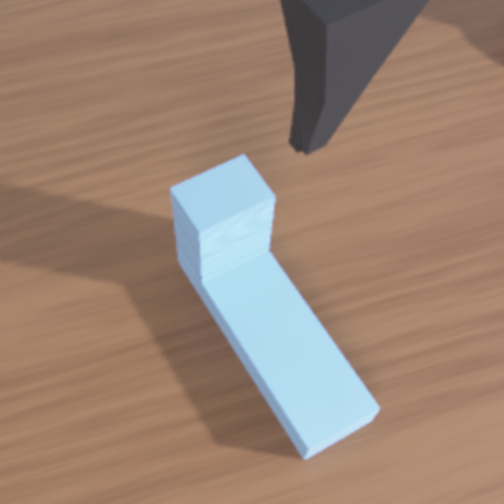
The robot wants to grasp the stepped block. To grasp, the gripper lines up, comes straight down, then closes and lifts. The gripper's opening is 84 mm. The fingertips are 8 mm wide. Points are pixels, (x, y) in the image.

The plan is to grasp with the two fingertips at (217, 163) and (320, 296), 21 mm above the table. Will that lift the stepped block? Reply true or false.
true
